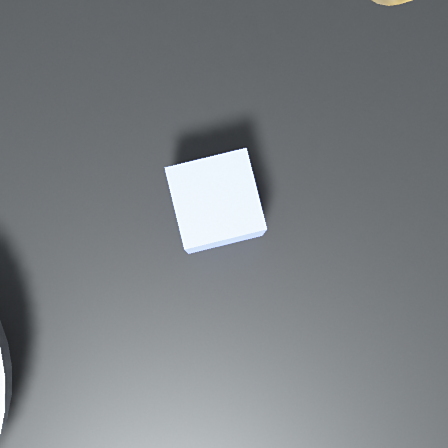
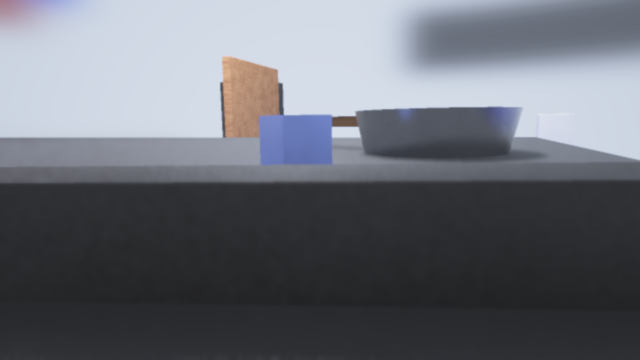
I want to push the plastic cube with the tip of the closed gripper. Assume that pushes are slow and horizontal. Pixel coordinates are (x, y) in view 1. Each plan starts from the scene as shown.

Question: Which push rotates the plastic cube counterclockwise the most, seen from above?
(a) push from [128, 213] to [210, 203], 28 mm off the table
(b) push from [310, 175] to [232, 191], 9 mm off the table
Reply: (b)
